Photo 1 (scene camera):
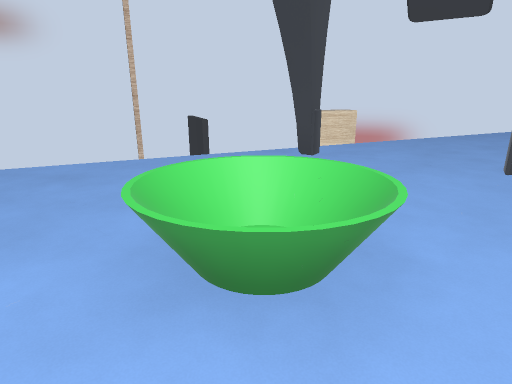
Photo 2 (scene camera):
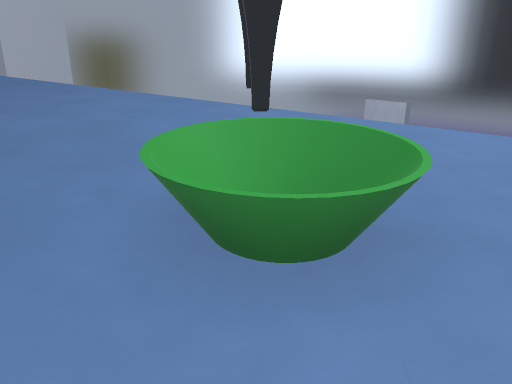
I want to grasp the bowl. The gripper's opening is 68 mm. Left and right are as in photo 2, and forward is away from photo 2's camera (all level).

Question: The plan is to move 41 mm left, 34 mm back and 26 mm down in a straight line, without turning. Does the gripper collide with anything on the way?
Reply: Yes.
